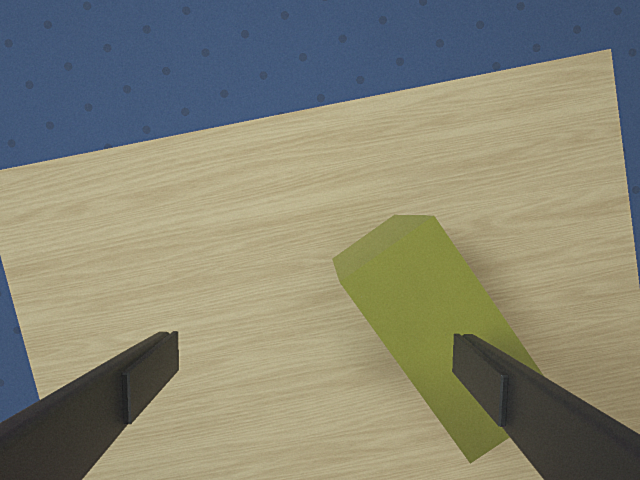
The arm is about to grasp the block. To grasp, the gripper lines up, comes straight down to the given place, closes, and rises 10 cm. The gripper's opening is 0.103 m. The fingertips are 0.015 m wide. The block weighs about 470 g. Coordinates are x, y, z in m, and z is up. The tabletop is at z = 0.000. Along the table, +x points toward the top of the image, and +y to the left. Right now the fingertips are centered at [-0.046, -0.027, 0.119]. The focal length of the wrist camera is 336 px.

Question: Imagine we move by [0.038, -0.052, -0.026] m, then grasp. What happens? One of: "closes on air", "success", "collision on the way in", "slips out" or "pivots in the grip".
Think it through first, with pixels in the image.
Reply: Open fingertips: [318, 244] and [548, 246]
Their height above the table: 0.093 m
Way in: clear.
Between the pads: nothing. They close 0.010 m short of it.
Answer: closes on air
